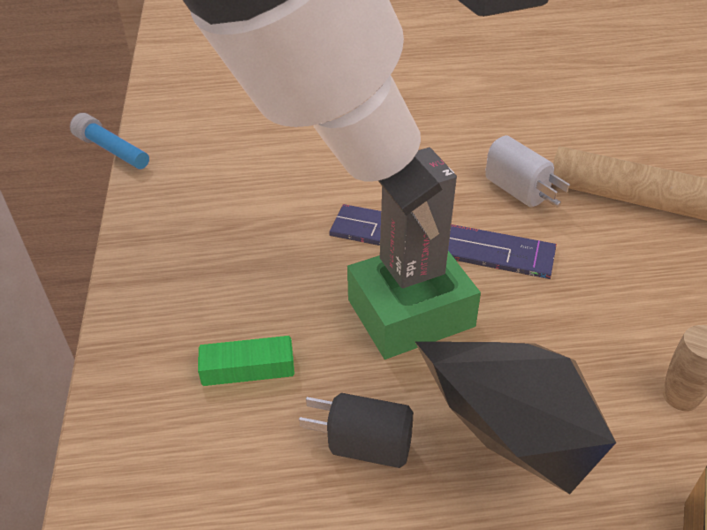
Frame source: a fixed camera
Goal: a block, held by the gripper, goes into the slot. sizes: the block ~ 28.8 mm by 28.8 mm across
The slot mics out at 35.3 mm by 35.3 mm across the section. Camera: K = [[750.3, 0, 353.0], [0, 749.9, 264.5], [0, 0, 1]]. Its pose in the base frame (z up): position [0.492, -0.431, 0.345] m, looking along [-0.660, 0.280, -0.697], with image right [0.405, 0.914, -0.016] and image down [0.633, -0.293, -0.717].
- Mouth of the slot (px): [416, 276]
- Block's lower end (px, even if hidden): [412, 266]
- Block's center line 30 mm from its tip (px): [415, 226]
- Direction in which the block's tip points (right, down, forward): [0.00, 0.72, 0.69]
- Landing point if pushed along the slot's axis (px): [411, 279]
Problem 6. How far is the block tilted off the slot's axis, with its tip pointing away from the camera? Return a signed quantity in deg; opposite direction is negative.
0
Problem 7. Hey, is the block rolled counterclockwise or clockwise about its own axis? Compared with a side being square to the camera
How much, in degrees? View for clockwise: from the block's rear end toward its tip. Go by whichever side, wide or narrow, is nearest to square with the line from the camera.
Counterclockwise, 31°
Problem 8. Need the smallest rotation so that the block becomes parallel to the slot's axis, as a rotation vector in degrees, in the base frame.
[1, 0, 0]
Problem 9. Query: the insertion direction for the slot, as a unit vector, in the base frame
[0.00, 0.00, -1.00]
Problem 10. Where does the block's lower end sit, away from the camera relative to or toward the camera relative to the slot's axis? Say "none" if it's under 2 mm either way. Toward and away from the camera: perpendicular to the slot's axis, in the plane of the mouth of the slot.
Toward
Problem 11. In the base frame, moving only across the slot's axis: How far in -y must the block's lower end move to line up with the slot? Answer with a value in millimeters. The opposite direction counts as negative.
-4.4
